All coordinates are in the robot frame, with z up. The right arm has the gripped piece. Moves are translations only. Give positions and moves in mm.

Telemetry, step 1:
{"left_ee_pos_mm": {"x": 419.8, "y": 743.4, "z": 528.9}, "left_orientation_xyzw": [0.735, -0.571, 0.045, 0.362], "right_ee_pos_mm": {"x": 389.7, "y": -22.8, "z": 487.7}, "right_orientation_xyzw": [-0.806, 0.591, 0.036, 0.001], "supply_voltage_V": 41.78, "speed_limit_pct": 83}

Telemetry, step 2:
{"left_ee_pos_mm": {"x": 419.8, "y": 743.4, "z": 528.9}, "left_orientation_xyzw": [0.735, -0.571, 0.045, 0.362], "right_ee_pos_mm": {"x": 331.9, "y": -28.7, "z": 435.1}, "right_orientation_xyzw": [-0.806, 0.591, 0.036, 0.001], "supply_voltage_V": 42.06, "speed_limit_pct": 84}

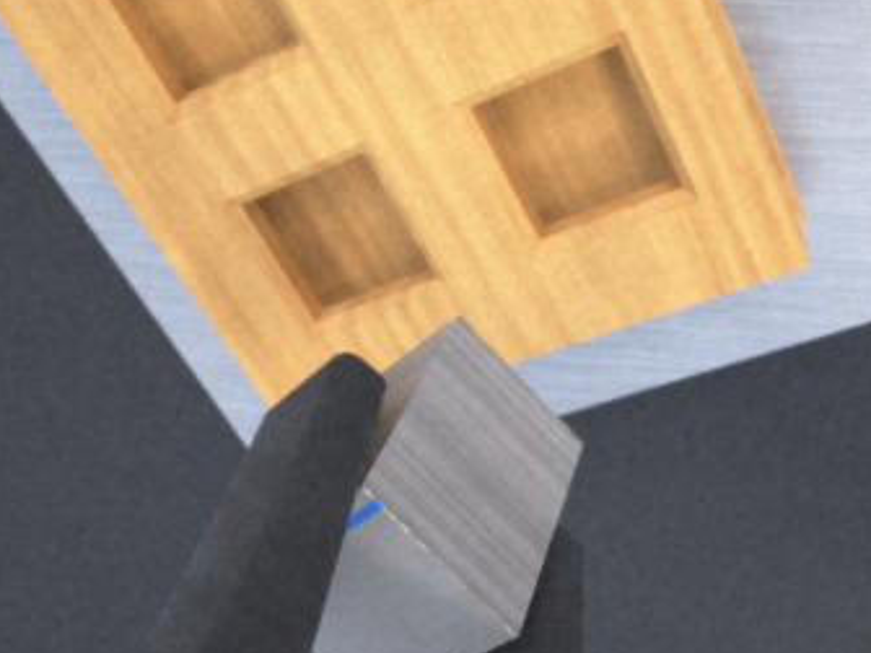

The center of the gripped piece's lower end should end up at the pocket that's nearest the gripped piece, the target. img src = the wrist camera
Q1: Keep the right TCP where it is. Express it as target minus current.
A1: {"x": 0.0, "y": 0.0, "z": 0.0}

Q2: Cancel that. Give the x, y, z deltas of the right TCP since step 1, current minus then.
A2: {"x": -57.8, "y": -5.9, "z": -52.6}
